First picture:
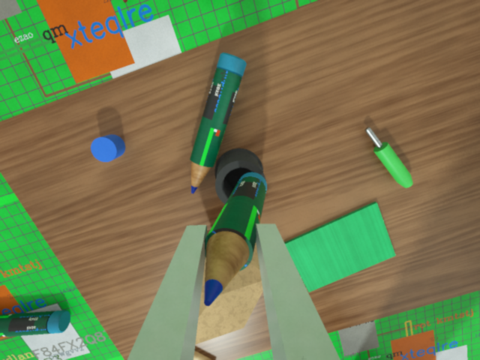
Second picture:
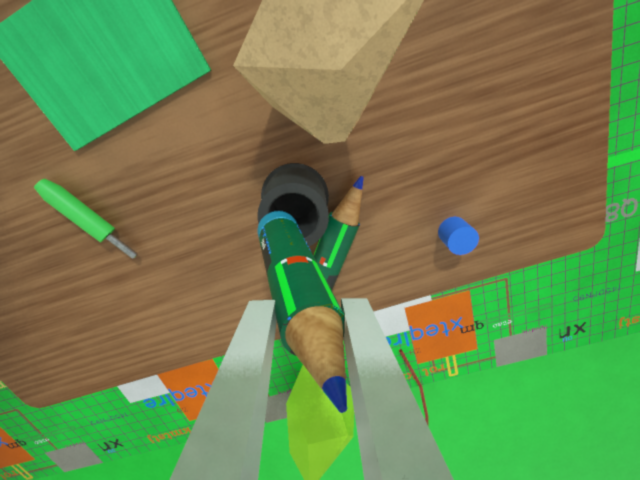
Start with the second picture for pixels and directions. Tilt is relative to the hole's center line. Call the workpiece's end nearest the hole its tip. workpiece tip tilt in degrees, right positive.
-11.6

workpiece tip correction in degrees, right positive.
11.6

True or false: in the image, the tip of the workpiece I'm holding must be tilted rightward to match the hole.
True

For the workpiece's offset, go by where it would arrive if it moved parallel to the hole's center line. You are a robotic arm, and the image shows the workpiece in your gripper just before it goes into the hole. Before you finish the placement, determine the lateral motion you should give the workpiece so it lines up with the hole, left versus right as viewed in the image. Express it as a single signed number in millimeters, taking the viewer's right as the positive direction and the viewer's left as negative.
+6 mm

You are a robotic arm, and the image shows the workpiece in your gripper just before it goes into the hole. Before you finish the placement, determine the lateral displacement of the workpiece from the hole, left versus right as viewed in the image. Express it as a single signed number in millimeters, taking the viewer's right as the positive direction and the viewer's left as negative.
-6 mm

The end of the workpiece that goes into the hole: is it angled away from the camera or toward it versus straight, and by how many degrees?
Away from the camera, 2.4°

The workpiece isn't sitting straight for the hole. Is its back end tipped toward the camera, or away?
Toward

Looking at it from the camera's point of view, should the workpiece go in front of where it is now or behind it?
front

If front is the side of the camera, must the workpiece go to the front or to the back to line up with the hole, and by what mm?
To the front, 4 mm.

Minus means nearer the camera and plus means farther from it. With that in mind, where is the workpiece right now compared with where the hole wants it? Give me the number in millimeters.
+4 mm
